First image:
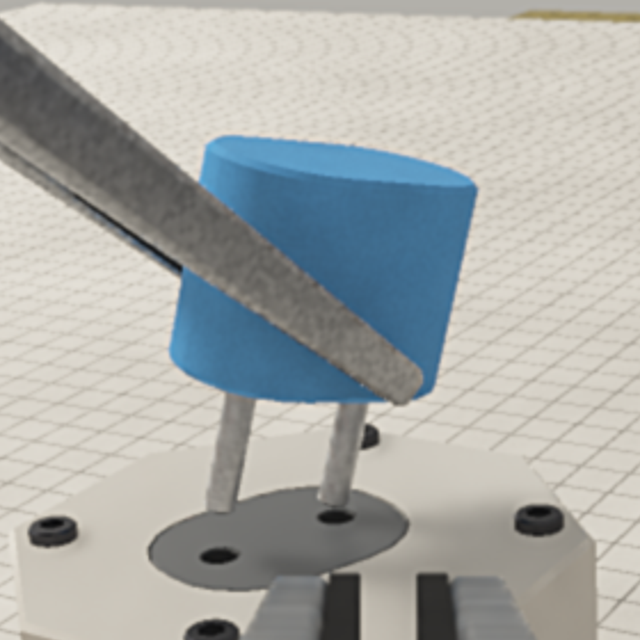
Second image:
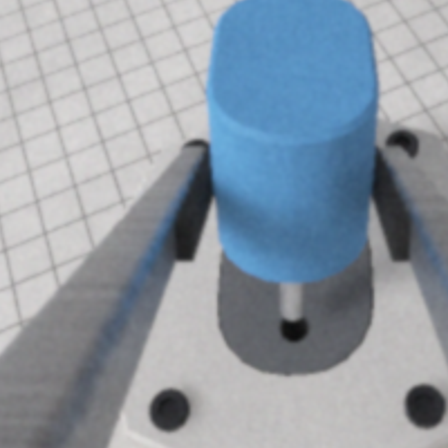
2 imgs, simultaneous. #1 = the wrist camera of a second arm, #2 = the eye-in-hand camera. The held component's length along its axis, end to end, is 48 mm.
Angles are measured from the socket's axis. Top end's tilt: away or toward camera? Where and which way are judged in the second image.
away
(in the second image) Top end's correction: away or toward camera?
toward
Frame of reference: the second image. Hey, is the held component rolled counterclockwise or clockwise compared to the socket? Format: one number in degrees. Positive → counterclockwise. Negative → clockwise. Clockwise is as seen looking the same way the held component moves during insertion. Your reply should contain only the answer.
1
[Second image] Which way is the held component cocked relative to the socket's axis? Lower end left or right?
Left
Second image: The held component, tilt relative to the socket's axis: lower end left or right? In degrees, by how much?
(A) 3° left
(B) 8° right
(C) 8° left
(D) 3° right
C
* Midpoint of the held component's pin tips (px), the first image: [277, 506]
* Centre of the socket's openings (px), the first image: [279, 535]
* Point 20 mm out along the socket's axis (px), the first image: [268, 398]
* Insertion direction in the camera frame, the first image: [0.06, 0.94, 0.35]
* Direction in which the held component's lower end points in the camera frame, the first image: [-0.20, 0.94, 0.27]
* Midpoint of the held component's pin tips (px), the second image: [292, 267]
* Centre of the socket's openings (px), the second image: [295, 277]
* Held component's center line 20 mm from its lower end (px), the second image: [292, 189]
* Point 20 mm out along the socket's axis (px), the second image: [284, 227]
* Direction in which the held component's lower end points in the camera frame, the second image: [0.00, 0.80, 0.60]
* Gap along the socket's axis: 0.004 m
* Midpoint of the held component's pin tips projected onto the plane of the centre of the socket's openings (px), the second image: [295, 277]
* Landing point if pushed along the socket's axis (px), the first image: [279, 535]
